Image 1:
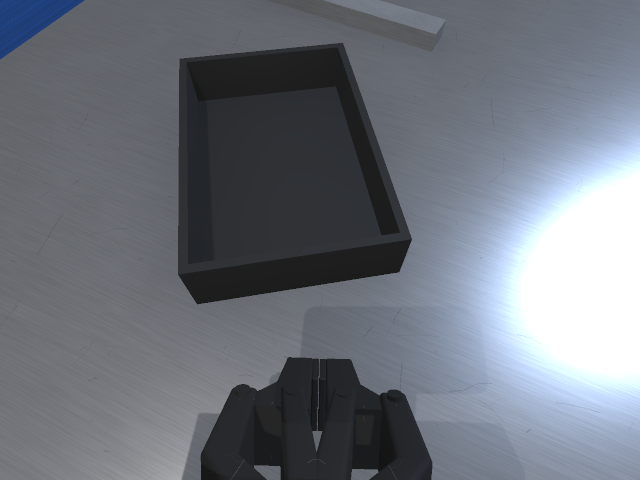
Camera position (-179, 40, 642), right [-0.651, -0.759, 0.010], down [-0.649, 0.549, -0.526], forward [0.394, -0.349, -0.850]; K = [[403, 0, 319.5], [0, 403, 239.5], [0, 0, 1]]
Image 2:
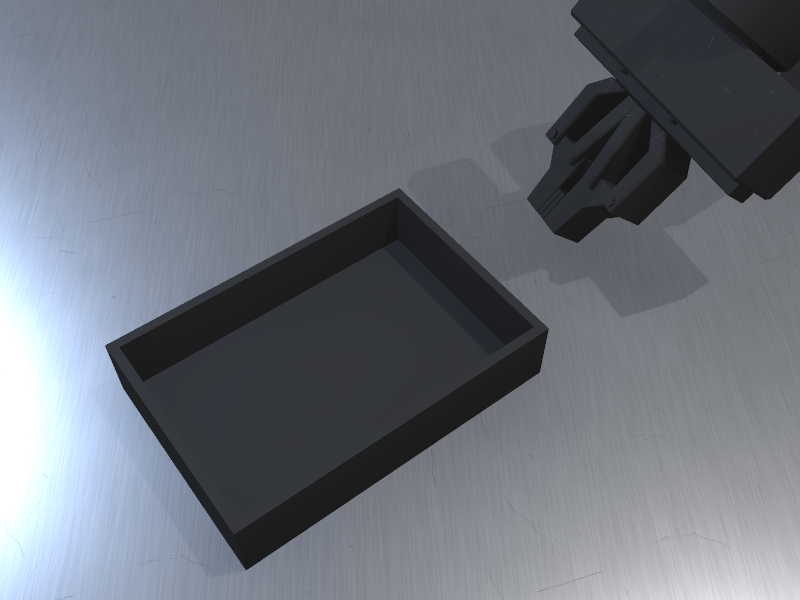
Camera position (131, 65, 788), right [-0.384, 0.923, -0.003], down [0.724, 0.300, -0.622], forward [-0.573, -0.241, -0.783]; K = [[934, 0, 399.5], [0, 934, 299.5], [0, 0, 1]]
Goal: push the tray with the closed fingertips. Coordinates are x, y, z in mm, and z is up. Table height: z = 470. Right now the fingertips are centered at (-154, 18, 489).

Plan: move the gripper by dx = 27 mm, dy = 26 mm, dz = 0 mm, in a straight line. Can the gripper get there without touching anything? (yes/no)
yes
